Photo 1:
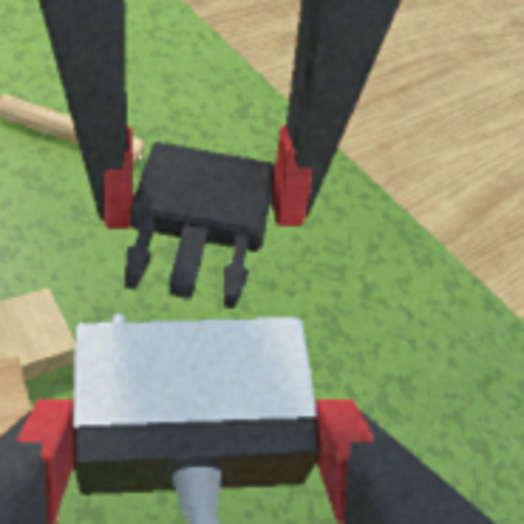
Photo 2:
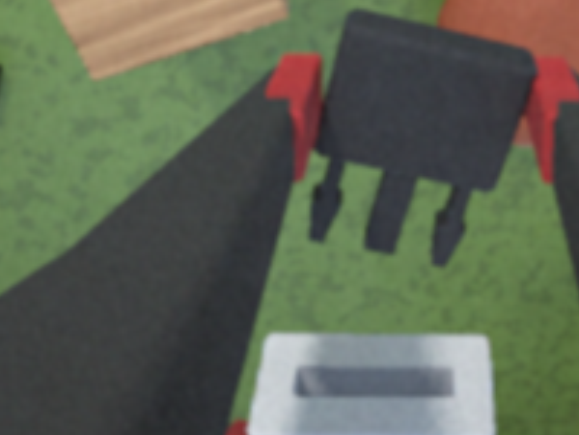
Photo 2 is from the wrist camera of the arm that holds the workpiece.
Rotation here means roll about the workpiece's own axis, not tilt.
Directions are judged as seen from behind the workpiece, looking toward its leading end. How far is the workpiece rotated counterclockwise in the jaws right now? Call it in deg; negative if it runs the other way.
1

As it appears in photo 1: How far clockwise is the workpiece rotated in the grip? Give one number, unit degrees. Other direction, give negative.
1

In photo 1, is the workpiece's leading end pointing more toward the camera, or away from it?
toward

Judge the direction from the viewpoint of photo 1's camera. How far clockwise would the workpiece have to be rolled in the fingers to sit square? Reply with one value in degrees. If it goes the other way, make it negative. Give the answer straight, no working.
-1
